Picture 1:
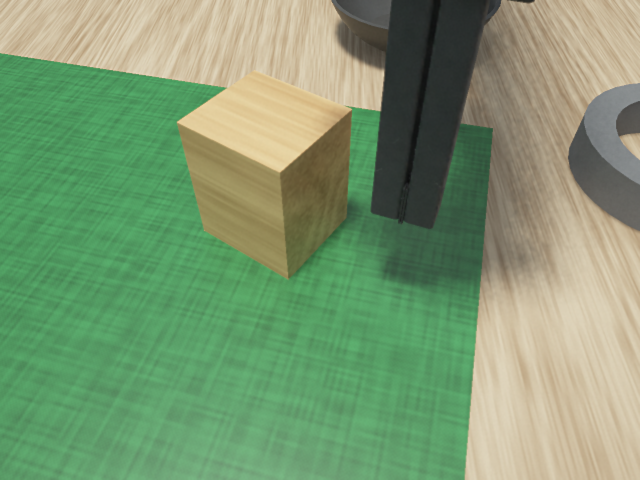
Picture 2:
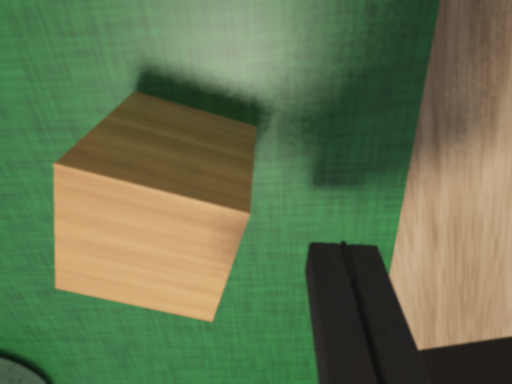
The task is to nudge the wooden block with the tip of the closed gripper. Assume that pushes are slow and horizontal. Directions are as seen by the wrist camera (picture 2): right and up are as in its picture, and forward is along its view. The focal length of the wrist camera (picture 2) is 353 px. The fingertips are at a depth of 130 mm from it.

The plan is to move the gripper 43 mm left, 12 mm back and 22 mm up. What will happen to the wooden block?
It slides, and turns counterclockwise by about 25° (seen from above).
